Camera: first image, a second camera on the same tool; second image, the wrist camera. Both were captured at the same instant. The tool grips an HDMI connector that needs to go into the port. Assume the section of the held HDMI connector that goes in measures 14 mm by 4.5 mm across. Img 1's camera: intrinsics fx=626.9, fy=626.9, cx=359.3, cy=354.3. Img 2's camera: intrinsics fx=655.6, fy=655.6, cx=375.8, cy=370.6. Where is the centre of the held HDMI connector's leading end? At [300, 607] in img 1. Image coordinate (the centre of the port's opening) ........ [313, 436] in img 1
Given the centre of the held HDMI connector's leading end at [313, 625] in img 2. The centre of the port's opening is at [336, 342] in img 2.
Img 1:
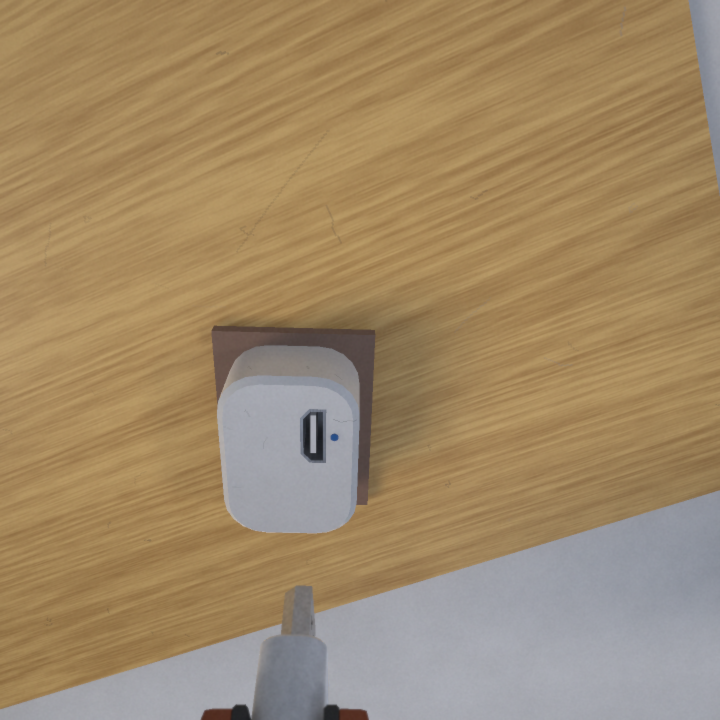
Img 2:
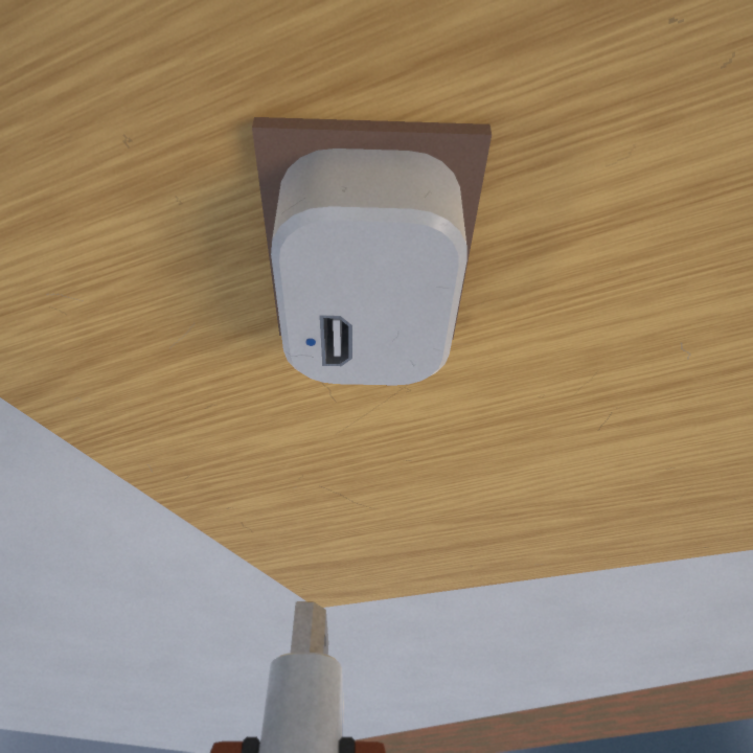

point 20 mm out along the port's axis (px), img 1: [307, 488]
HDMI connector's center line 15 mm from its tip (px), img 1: [293, 702]
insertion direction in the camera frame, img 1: [0.00, -0.45, 0.89]
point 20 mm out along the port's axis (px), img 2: [332, 424]
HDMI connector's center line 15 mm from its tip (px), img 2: [305, 725]
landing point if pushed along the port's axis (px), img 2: [330, 352]
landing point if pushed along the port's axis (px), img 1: [318, 425]
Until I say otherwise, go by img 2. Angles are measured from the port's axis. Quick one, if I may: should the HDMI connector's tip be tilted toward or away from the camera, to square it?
Toward
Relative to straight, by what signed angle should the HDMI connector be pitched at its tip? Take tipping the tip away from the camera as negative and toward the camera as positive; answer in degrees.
+13°
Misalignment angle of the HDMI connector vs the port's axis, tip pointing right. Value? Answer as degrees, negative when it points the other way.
1
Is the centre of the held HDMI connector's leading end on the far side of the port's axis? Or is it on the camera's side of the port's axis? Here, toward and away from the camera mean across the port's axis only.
far side
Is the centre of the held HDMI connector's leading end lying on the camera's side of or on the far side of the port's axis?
far side
